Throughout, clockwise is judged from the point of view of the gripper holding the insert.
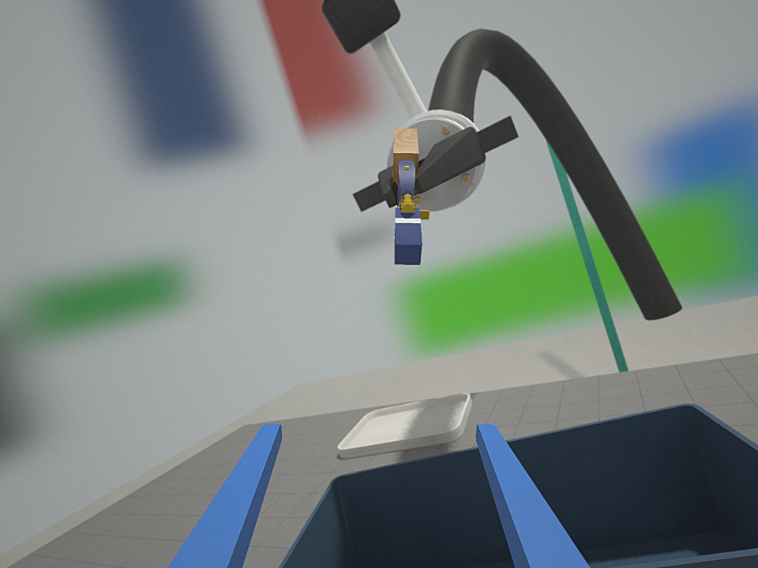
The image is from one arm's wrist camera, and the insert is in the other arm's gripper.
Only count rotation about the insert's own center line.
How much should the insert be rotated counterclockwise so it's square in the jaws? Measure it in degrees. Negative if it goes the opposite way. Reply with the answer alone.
-30
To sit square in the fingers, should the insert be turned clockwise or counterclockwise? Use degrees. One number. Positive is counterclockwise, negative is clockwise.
-30
